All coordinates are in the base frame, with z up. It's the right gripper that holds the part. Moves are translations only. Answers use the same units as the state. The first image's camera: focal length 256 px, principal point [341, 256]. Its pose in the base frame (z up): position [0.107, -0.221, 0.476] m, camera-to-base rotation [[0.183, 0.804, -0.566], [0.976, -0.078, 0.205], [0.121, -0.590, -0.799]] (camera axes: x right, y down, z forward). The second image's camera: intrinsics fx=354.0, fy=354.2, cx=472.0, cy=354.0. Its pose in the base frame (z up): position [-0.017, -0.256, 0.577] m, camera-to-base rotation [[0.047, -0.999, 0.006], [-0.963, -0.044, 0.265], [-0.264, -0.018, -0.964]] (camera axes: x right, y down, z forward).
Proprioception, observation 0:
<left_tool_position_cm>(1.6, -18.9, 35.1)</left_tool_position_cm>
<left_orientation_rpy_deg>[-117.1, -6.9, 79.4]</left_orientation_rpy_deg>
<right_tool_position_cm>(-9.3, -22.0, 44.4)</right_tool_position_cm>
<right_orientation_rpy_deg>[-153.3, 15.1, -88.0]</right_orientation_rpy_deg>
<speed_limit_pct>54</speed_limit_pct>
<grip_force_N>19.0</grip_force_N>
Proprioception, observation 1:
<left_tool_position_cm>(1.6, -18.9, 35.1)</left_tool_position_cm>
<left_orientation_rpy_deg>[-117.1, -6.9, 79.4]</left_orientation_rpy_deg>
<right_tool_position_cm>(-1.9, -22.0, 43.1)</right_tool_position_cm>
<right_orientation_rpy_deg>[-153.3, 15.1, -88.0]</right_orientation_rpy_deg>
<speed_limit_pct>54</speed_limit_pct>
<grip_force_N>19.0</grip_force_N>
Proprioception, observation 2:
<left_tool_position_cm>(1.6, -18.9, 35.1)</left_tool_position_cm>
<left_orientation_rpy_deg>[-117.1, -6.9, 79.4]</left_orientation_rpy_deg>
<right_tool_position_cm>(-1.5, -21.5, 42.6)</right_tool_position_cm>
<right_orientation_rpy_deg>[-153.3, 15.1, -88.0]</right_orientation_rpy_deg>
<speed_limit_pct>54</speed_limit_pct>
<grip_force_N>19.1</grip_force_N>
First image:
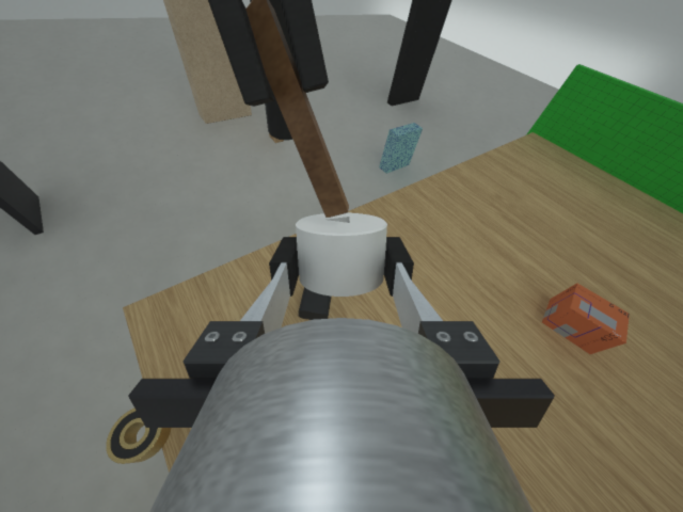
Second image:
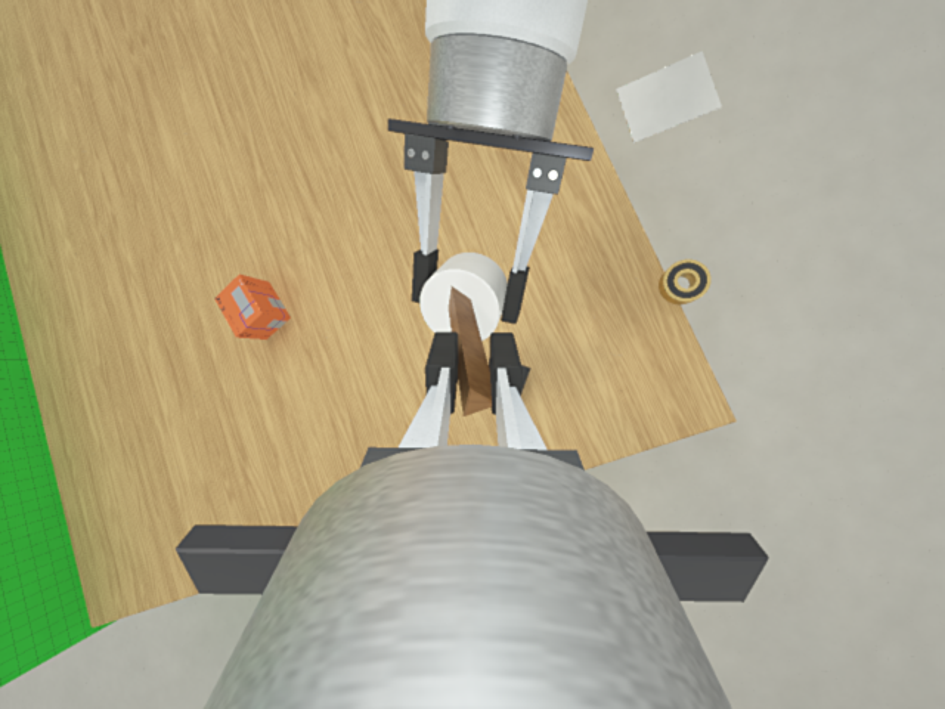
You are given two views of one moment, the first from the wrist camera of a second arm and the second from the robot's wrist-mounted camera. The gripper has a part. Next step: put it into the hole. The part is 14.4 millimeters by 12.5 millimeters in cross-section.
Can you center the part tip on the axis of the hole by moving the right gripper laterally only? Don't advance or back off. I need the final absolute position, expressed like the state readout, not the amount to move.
(-2.8, -21.2, 41.7)
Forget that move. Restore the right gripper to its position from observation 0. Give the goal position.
(-9.3, -22.0, 44.4)
